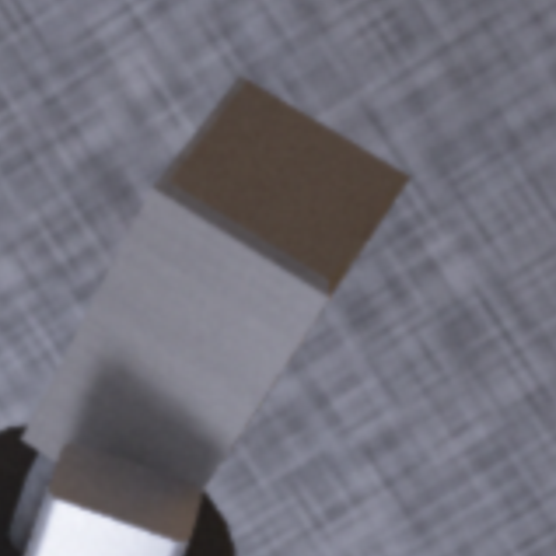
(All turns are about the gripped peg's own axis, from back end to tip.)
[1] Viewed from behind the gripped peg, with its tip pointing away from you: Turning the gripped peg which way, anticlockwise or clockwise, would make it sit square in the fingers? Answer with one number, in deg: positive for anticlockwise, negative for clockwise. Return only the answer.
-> -15
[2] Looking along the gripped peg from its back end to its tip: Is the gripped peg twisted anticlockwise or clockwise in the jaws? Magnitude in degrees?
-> 15° anticlockwise
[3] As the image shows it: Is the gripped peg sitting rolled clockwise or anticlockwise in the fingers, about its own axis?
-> Clockwise
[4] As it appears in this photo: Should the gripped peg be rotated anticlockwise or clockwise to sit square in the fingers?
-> Anticlockwise
